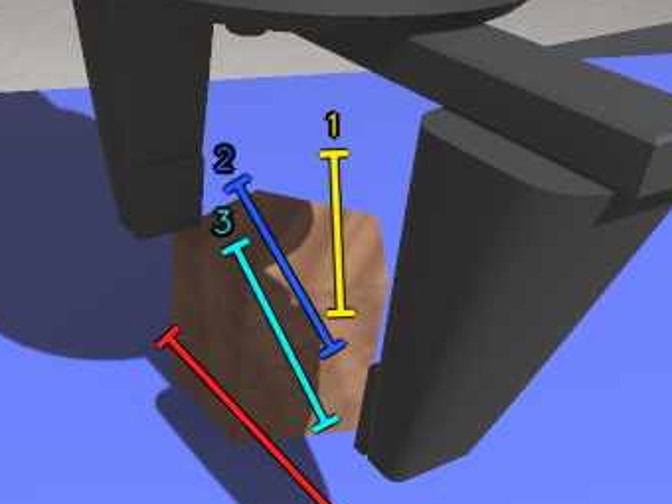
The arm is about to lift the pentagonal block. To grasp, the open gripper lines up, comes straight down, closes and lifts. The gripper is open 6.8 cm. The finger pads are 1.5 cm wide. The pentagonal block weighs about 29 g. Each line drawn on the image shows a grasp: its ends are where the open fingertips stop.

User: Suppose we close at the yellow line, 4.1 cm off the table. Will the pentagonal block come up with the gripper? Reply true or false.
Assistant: false
